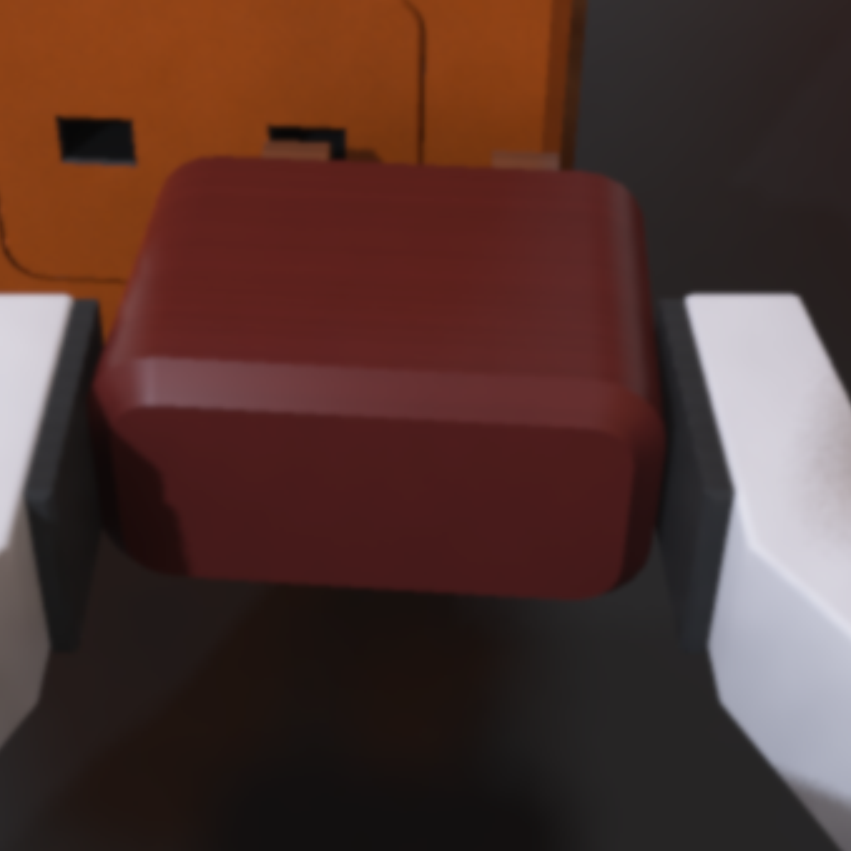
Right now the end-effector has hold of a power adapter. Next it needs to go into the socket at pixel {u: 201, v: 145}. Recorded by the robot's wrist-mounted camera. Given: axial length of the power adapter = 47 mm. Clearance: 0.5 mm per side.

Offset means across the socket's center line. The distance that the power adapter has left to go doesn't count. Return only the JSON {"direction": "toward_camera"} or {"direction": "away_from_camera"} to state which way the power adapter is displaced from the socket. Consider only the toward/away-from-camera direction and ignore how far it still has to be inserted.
{"direction": "toward_camera"}

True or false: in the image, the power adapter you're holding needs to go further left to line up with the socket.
True
